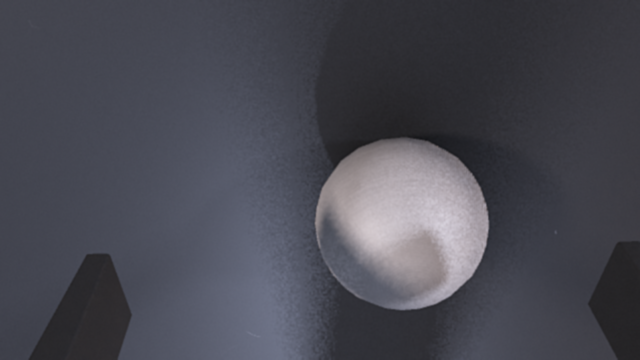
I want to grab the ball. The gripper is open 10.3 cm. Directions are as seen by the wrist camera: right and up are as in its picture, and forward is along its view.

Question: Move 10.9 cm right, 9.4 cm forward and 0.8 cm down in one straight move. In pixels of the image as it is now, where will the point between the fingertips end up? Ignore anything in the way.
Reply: (619, 255)

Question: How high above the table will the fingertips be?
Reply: 0.8 cm

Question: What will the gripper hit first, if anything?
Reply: The ball
